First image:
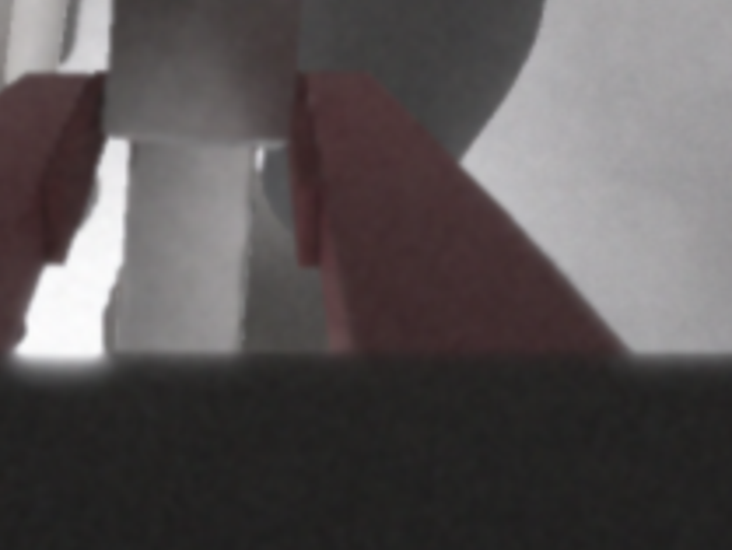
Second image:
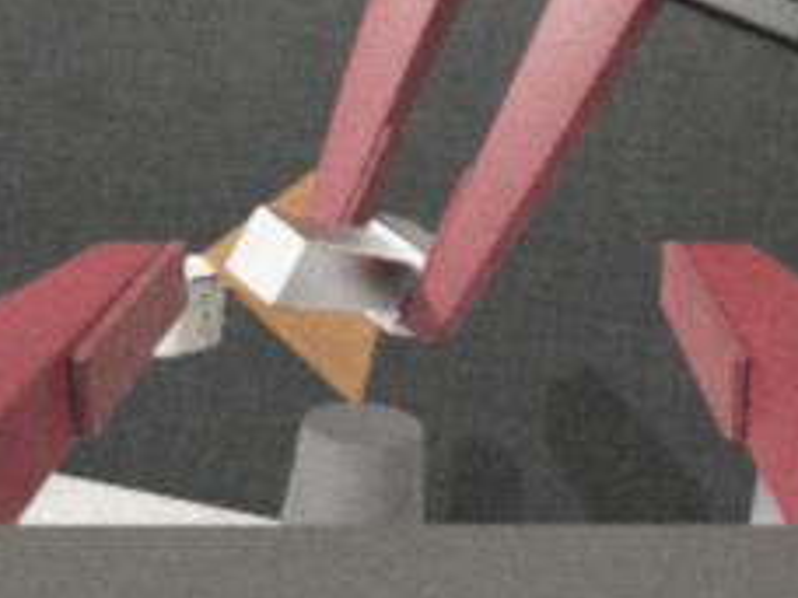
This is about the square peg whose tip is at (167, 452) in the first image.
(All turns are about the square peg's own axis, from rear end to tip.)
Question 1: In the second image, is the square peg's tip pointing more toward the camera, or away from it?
Toward

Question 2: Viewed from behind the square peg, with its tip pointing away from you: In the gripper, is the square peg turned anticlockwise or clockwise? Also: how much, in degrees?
5° anticlockwise
